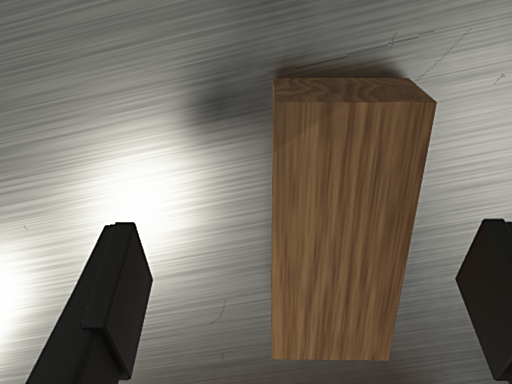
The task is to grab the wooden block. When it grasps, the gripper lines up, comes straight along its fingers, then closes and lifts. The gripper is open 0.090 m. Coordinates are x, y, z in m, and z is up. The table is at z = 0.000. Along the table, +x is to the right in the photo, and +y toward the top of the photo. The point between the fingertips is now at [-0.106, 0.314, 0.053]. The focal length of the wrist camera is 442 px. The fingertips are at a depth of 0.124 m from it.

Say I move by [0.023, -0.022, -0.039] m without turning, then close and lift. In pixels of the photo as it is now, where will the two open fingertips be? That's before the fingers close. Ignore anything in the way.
[236, 241] and [474, 239]

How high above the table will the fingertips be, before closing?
0.015 m

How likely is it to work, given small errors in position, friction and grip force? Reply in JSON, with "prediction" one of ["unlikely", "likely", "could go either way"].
{"prediction": "likely"}
